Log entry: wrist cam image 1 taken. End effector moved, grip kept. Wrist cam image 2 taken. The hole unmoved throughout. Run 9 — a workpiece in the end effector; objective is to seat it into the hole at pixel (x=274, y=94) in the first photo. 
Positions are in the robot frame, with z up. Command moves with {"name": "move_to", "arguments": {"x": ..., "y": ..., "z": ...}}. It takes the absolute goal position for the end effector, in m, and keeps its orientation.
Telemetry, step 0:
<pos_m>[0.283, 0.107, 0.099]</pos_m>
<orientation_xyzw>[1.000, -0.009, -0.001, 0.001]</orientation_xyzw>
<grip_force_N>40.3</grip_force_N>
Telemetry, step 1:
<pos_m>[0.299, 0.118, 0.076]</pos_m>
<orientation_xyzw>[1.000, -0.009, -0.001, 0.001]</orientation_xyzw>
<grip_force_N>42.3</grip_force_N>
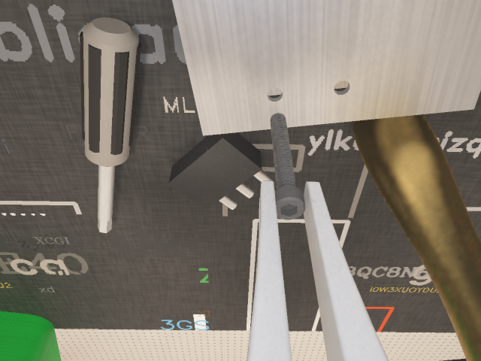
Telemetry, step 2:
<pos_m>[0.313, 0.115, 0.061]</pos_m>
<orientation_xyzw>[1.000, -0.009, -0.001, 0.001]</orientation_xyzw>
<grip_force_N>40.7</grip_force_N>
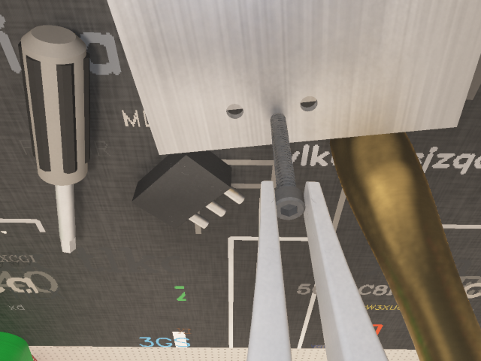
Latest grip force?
40.7 N
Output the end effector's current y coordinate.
0.115 m
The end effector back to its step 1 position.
{"name": "move_to", "arguments": {"x": 0.299, "y": 0.118, "z": 0.076}}
